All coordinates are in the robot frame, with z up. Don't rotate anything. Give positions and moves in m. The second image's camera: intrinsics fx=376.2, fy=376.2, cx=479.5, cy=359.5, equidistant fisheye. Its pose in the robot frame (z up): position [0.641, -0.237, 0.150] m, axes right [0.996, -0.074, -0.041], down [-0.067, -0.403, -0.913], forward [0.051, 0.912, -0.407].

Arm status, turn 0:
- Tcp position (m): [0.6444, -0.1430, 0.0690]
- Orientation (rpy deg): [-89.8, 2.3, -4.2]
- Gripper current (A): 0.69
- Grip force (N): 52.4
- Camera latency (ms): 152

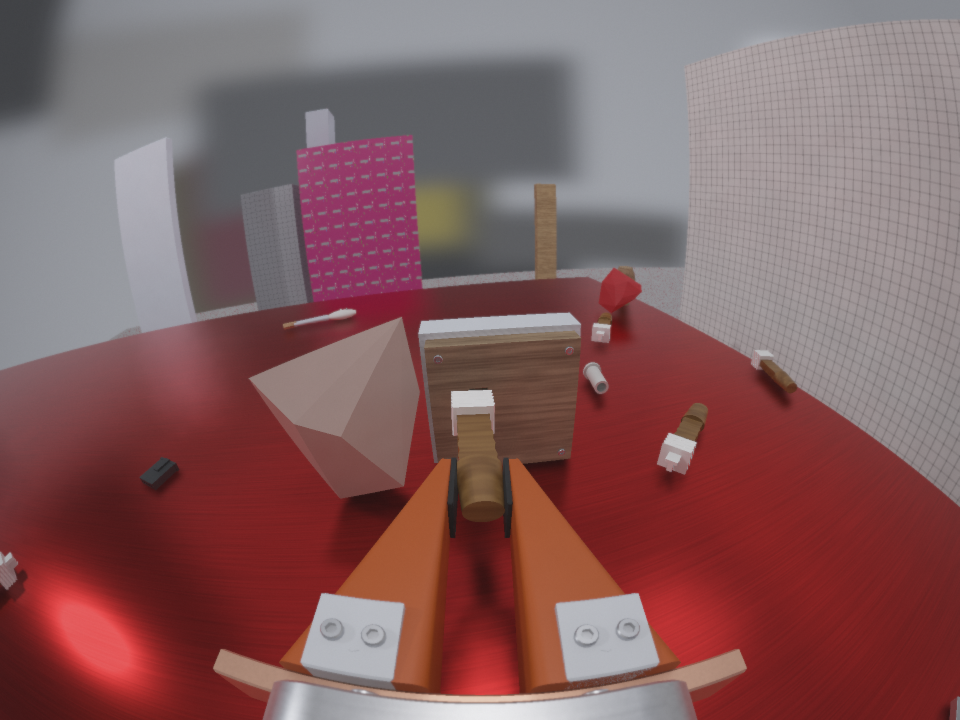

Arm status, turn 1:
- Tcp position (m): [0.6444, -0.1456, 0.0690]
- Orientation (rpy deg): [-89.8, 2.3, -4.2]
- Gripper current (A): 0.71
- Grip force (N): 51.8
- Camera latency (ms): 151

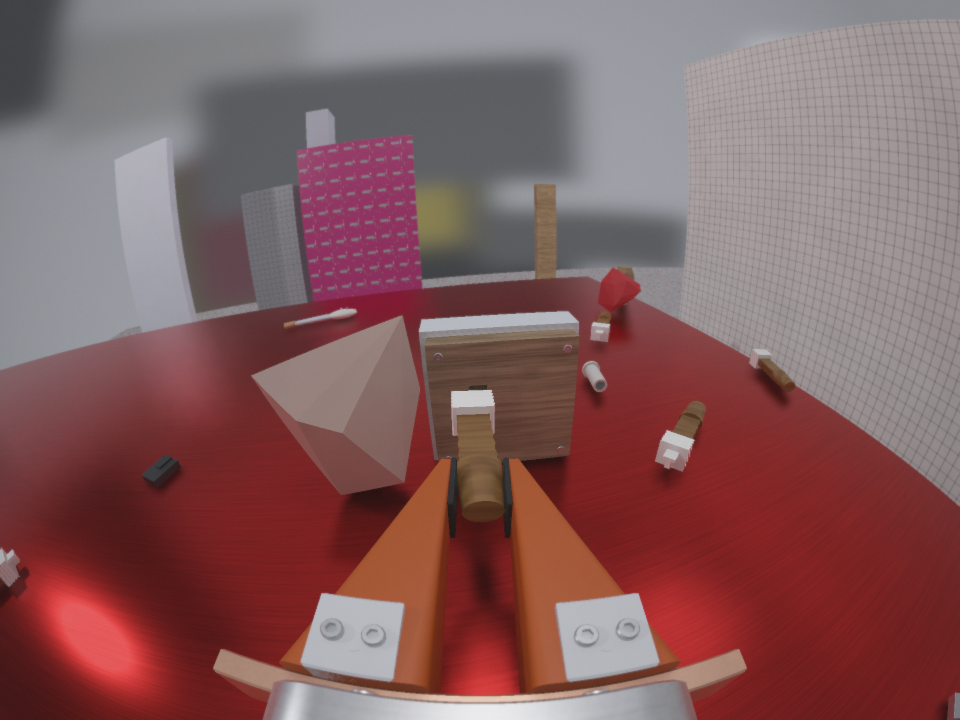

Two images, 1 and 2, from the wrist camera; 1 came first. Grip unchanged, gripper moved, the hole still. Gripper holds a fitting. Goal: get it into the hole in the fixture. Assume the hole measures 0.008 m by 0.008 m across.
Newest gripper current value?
0.71 A
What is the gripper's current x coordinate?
0.6444 m
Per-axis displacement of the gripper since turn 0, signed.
[0.0000, -0.0026, 0.0000]
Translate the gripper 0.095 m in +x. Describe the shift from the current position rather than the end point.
[0.0950, 0.0000, 0.0000]
